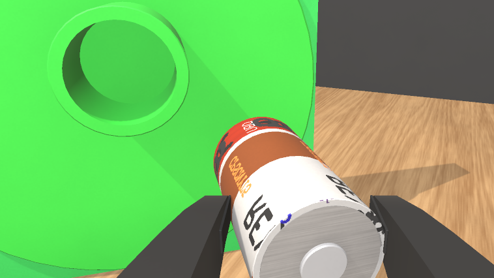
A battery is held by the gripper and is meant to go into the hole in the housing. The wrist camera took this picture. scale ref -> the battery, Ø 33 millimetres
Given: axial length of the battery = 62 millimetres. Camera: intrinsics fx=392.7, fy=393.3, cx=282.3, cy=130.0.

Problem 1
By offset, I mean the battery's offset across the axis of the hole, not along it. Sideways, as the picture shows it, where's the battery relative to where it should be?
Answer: Too far right
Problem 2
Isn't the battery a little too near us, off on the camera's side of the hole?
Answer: No
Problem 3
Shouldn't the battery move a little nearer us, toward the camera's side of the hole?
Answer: Yes
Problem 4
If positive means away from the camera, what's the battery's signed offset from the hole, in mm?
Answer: +39 mm
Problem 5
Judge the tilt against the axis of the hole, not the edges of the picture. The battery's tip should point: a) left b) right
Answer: b
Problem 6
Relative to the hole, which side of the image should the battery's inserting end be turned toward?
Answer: Right
